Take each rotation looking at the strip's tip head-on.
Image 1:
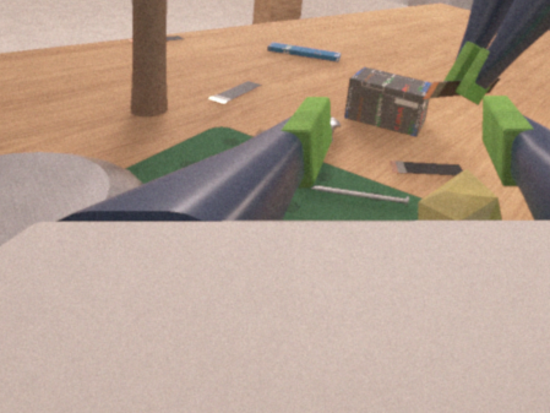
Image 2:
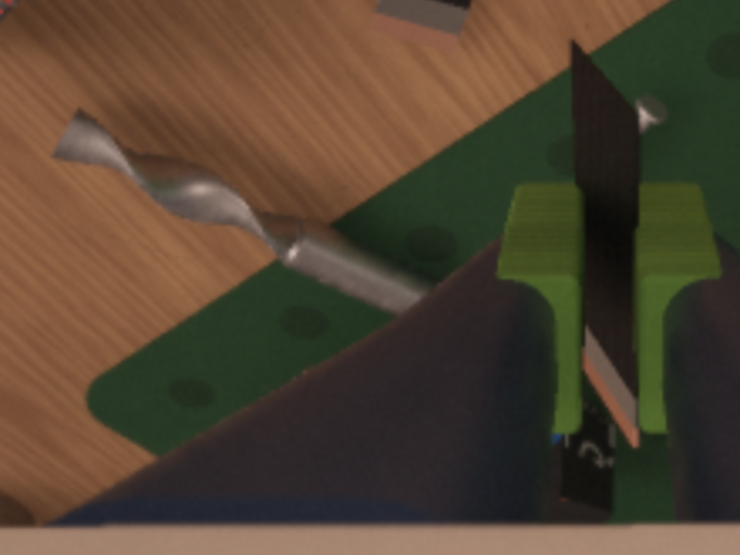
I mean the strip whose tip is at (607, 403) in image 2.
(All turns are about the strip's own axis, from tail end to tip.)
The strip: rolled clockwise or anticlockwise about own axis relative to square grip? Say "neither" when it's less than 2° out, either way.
clockwise

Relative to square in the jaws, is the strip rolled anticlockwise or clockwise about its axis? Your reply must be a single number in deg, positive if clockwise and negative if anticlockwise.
+27

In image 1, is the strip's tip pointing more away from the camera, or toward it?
toward
